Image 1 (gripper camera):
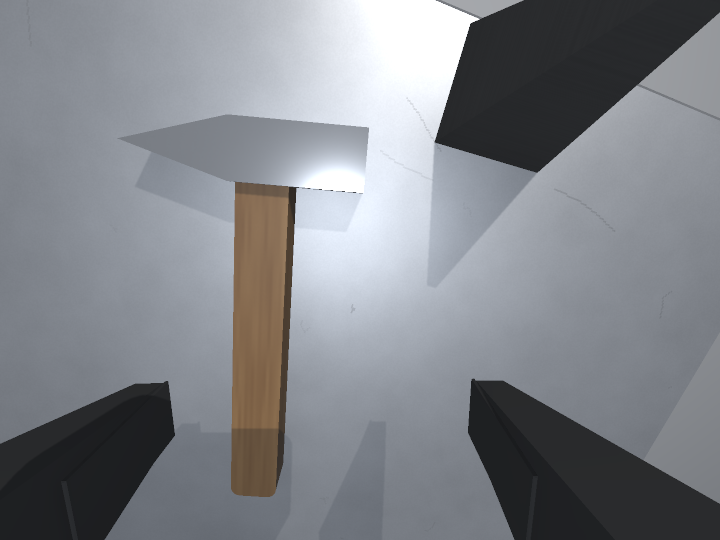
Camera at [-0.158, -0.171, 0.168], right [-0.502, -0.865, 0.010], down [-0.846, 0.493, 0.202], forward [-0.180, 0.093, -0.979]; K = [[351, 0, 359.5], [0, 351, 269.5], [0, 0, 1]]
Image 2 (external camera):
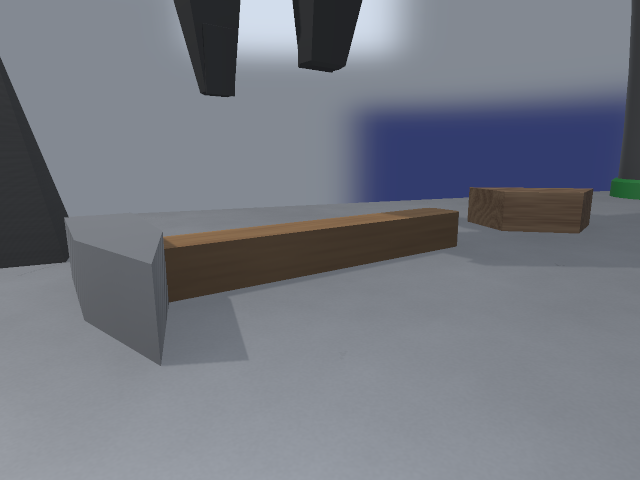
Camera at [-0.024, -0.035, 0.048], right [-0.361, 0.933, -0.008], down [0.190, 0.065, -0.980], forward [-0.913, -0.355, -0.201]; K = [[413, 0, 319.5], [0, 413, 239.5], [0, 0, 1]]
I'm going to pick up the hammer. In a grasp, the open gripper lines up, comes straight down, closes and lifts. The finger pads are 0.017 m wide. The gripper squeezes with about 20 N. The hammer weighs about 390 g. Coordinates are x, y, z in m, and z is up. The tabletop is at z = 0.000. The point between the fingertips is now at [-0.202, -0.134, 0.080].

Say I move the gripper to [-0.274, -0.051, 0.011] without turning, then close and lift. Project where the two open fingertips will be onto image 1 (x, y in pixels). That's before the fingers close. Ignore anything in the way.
[193, 507] and [348, 505]

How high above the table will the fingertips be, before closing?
0.011 m

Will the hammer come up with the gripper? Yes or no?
No

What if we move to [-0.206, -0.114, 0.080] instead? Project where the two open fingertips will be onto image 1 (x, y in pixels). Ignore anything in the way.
[123, 451] and [413, 448]

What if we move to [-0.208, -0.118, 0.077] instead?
[144, 442] and [426, 440]
